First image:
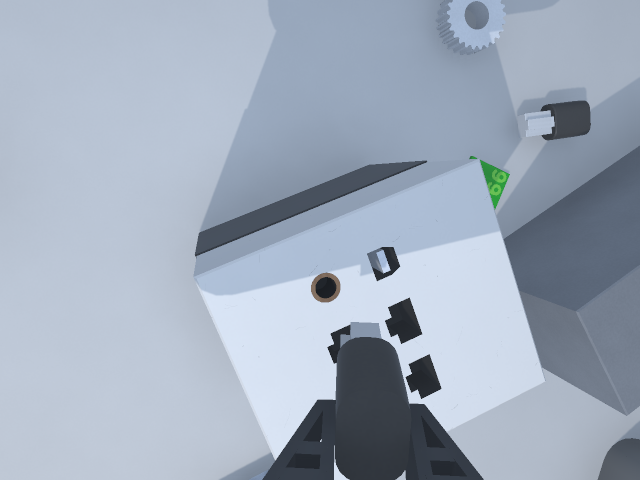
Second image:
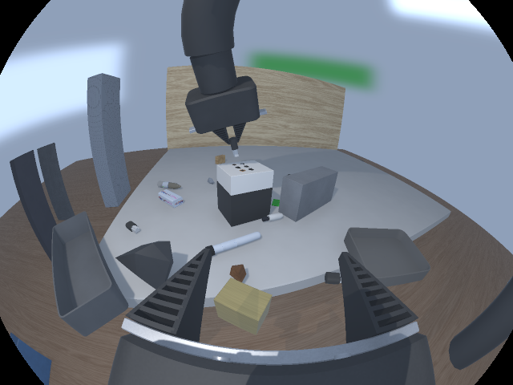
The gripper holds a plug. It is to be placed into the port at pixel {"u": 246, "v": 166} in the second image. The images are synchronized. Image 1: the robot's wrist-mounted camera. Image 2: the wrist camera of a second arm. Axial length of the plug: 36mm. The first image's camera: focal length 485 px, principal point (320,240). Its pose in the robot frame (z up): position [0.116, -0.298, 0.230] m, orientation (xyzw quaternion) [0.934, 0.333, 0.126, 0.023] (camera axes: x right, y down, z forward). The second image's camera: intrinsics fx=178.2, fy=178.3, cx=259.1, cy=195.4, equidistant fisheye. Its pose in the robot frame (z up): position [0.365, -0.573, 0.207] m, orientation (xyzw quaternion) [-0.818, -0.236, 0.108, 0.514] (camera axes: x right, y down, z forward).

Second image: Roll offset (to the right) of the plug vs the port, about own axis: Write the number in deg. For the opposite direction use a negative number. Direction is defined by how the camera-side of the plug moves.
-21.9
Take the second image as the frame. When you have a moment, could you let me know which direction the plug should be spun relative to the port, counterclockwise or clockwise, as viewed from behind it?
Counterclockwise
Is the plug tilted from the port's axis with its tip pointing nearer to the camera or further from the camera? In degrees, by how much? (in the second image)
7.4° further
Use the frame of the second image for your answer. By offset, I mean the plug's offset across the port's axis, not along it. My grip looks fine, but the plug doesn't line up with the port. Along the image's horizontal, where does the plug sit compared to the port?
To the left of it.
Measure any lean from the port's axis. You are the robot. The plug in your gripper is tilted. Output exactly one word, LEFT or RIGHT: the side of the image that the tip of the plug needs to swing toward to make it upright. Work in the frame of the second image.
LEFT
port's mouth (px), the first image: (405,320)
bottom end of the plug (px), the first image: (363,344)
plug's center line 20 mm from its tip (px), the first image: (367,389)
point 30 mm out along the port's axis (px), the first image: (456,358)
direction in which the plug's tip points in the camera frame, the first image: [0.04, -0.23, 0.97]
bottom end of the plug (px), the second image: (236,155)
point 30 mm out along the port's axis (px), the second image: (247,151)
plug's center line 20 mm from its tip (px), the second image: (234,146)
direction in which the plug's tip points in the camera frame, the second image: [0.18, 0.80, 0.57]
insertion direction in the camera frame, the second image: [-0.07, 0.89, 0.45]
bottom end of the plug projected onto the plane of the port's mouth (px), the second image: (236,166)
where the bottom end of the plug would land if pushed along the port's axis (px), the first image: (340,319)
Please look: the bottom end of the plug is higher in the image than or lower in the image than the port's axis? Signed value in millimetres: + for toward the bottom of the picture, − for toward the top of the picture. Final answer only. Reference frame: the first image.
-2
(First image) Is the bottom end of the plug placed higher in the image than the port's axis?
yes
